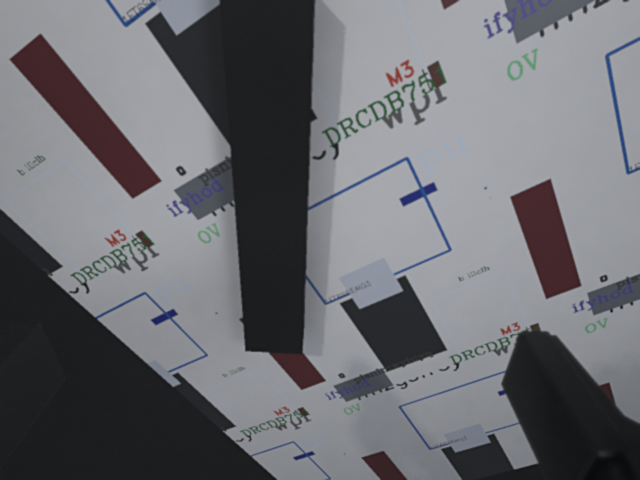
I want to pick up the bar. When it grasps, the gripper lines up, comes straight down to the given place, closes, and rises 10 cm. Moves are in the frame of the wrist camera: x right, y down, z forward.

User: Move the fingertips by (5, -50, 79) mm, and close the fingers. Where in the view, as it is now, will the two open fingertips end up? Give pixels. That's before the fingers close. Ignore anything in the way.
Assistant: (190, 185) and (430, 187)

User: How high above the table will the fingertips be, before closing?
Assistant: 13 mm

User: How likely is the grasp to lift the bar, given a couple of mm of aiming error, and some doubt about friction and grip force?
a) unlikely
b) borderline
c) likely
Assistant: b

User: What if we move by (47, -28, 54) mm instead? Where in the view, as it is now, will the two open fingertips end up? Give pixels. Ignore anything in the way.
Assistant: (282, 235) and (565, 238)

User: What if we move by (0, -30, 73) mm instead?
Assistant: (174, 231) and (423, 234)

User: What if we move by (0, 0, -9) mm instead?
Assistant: (26, 363) and (530, 371)

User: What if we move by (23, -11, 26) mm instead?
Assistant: (190, 291) and (542, 295)

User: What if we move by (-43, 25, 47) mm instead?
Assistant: (24, 382) and (319, 387)
